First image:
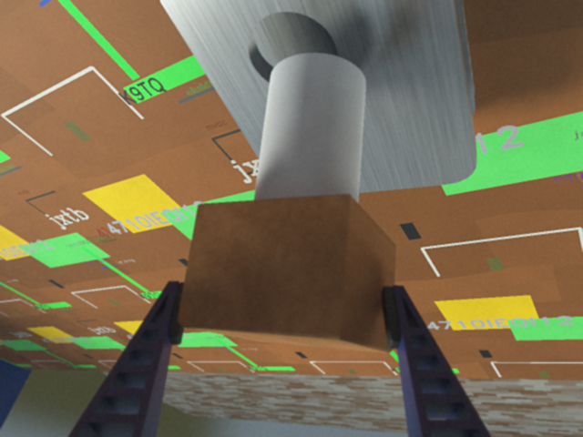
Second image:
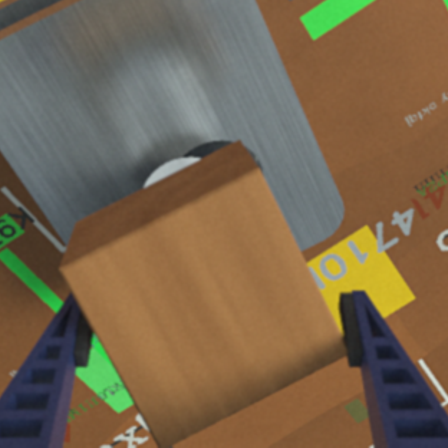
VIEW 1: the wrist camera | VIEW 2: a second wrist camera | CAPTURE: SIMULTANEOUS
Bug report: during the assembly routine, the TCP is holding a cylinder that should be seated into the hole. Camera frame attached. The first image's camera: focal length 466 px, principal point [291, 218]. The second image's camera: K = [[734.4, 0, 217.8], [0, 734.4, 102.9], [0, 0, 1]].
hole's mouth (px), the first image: [292, 55]
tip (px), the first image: [317, 83]
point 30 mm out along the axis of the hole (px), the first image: [268, 125]
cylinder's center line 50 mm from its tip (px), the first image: [299, 259]
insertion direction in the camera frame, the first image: [0.20, -0.80, 0.57]
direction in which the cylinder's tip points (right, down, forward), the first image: [0.10, -0.95, 0.30]
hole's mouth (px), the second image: [216, 182]
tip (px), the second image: [189, 206]
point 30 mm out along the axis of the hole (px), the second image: [240, 245]
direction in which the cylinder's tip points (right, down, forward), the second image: [-0.09, -0.13, 0.99]
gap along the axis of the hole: 10.7 mm
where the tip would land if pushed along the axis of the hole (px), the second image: [183, 185]
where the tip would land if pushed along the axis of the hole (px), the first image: [324, 60]

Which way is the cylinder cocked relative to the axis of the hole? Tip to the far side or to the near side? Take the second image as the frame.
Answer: far side

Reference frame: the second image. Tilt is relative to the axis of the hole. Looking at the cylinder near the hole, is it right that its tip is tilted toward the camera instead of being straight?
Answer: No

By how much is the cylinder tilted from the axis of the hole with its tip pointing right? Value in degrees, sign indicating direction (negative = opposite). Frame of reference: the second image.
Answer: 1

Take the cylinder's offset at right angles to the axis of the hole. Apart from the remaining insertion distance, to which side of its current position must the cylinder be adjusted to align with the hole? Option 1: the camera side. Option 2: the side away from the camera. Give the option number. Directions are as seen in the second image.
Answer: 2

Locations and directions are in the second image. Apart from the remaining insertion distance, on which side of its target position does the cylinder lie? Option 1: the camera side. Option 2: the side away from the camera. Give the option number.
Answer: 1
